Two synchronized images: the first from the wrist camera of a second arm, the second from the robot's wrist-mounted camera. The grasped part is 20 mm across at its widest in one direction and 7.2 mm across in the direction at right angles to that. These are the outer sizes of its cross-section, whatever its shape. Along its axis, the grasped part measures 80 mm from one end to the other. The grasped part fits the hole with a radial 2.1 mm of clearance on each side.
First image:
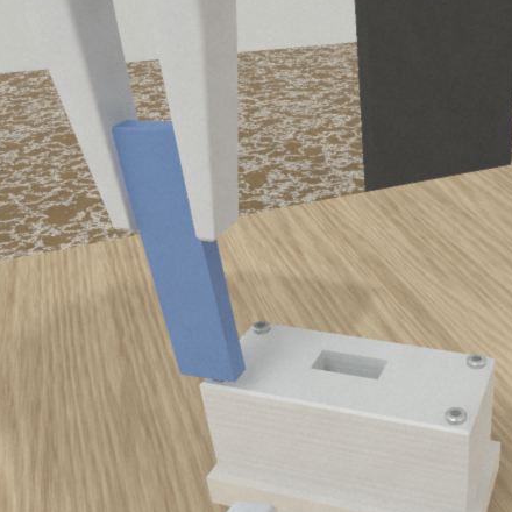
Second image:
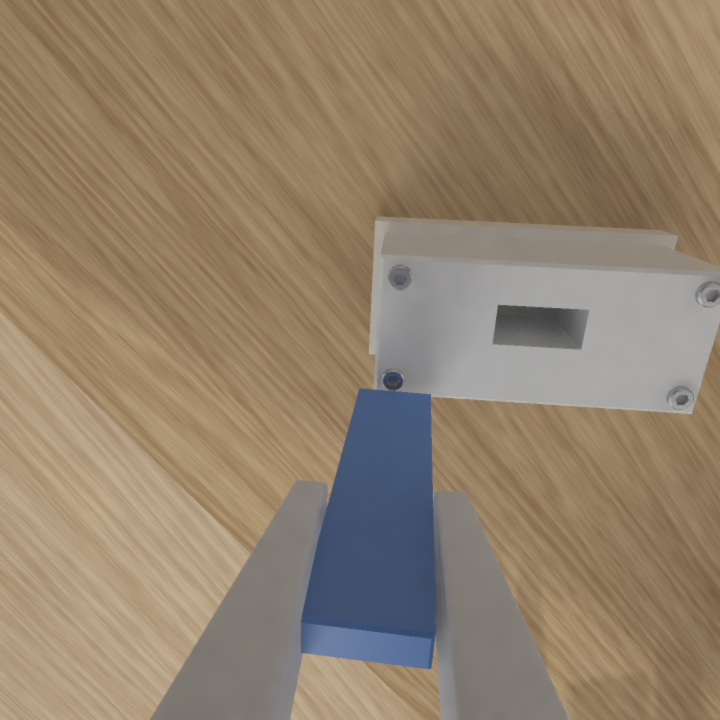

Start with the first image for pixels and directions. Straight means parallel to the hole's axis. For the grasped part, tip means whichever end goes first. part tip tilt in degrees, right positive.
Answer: 2

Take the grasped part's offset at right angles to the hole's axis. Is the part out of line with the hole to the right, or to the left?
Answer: left

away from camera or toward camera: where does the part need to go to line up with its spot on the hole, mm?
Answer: away from camera, 0.9 mm

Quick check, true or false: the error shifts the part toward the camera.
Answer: True
